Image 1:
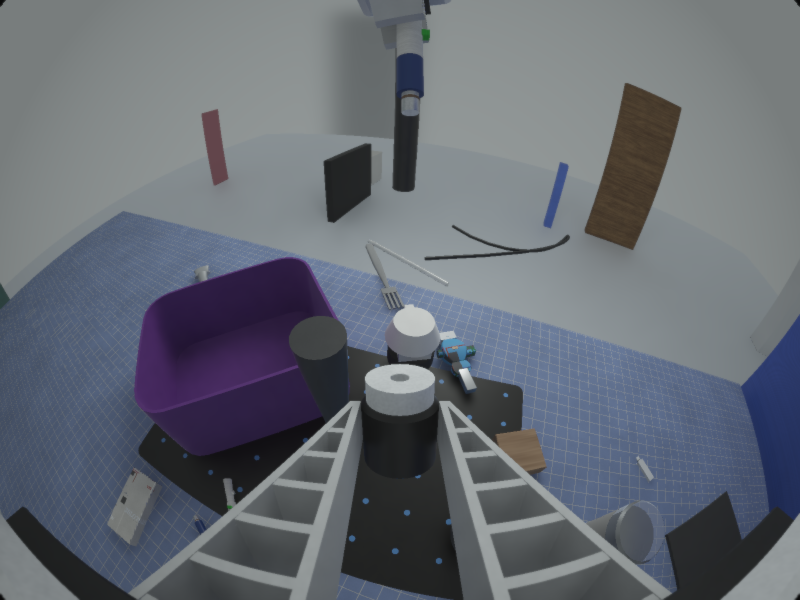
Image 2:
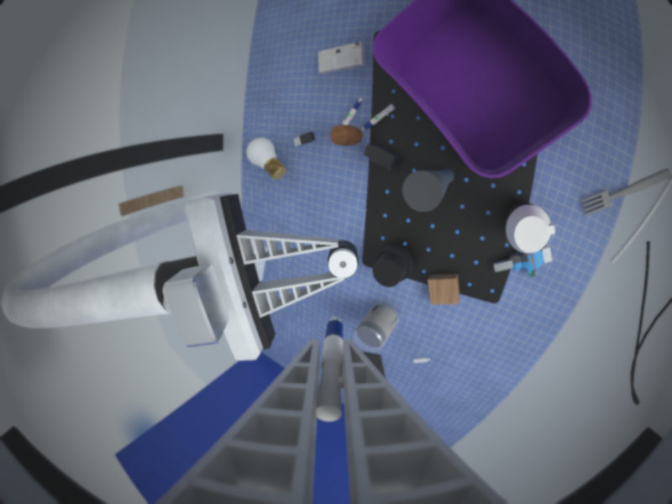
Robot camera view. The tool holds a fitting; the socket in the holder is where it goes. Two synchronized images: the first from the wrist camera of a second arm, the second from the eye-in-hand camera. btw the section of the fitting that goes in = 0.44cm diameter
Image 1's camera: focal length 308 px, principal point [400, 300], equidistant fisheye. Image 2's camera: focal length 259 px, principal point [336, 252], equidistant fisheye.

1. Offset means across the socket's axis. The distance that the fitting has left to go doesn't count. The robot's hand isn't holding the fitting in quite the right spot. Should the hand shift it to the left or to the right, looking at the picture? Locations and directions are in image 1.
It should shift it to the left.
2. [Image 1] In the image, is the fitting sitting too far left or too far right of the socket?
Right
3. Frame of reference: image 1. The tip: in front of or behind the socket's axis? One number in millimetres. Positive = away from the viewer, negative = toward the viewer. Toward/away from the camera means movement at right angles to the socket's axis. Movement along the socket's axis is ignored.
-2.8
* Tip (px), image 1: [410, 112]
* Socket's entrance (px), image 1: [400, 377]
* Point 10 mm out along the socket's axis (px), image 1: [400, 342]
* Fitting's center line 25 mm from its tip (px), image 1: [409, 37]
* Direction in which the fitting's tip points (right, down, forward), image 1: [0.00, 0.98, 0.18]
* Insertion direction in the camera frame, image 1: [0.00, 0.98, 0.18]
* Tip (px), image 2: [335, 320]
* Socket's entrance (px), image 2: [342, 264]
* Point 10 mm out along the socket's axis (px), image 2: [342, 269]
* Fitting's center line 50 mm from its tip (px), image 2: [328, 411]
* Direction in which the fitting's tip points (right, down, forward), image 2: [0.04, -0.26, 0.96]
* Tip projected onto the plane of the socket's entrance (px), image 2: [339, 268]
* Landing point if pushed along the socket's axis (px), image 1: [409, 381]
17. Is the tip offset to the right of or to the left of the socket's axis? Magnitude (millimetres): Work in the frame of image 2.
Left, 2.3 mm
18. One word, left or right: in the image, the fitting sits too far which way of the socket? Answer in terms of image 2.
left
